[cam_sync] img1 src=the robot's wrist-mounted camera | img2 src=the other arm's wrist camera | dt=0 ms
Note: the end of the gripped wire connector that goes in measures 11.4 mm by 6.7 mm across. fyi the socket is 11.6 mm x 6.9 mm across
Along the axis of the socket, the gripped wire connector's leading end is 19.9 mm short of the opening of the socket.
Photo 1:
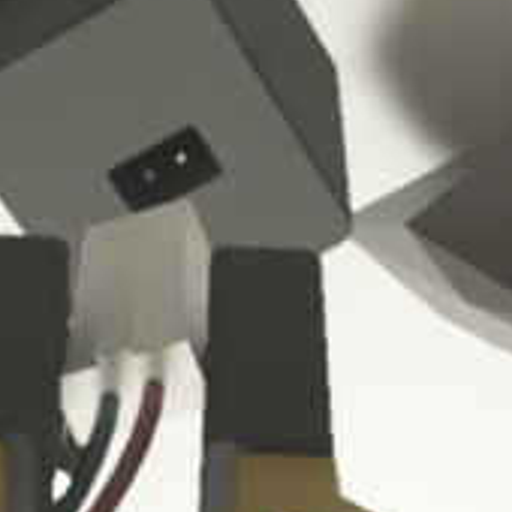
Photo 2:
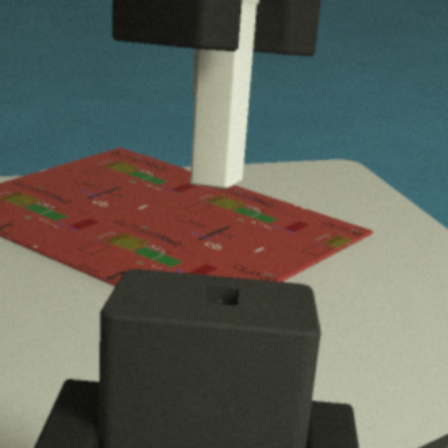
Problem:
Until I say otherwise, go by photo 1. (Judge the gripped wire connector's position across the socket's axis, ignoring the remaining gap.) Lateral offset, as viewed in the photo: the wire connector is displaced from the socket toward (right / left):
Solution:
Left
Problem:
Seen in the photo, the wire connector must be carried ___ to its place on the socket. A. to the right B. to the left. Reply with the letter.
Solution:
A
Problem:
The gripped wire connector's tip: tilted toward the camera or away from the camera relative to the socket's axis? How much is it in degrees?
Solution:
0 degrees
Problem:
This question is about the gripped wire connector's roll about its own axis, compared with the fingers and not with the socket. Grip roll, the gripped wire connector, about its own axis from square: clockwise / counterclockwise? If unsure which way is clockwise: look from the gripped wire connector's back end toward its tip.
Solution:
counterclockwise
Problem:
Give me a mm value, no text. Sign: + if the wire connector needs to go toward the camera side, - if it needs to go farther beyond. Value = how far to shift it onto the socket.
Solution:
-2
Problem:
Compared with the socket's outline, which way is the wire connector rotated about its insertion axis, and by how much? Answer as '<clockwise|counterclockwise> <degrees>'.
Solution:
clockwise 12
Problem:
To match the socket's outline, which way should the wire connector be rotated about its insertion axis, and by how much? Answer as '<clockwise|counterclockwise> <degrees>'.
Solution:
counterclockwise 12
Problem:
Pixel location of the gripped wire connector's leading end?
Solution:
(147, 240)
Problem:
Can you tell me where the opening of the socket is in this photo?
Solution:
(164, 172)
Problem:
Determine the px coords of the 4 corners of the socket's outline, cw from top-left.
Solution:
(103, 172), (193, 122), (225, 172), (137, 221)
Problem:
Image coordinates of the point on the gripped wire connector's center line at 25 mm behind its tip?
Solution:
(135, 365)
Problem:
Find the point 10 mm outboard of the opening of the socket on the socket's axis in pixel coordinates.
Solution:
(161, 213)
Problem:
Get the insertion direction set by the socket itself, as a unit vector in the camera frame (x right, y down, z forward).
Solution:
[0.02, -0.56, 0.83]
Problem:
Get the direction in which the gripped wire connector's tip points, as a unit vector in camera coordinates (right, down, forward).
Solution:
[0.02, -0.56, 0.83]
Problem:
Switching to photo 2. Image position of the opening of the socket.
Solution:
(219, 295)
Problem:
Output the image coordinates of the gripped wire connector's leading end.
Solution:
(216, 182)
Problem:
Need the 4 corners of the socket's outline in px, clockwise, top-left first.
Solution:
(203, 286), (239, 289), (237, 305), (199, 302)
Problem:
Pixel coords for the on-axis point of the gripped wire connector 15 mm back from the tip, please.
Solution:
(223, 88)
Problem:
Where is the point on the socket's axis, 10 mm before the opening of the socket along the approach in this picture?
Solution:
(224, 240)
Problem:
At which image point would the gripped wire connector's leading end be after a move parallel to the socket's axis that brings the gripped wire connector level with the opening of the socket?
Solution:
(208, 294)
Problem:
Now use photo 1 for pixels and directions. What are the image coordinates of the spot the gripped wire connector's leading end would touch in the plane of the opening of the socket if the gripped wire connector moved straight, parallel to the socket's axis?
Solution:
(155, 157)
